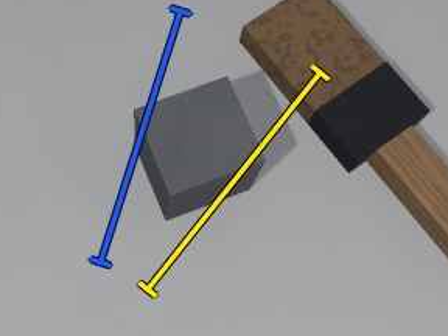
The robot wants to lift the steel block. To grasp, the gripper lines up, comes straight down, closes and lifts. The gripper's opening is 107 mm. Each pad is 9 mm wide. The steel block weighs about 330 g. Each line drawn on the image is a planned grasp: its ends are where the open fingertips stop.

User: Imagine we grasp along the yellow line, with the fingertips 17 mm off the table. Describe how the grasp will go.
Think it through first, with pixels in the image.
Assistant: Open fingertips: [147, 289] and [320, 72]
Way in: clear.
The fingers overlap it by 18 mm from their tips.
They meet a corner or a slope.
That's too steep for friction to hold.
Answer: It slips out as the fingers close.
